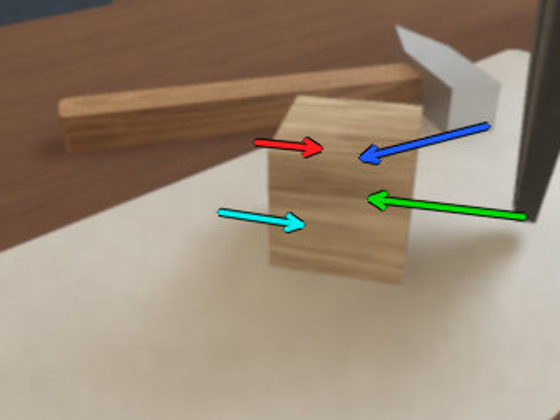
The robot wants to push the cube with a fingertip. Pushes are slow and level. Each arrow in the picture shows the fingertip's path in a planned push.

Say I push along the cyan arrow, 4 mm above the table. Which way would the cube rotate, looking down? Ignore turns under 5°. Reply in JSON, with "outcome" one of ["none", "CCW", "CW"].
{"outcome": "none"}
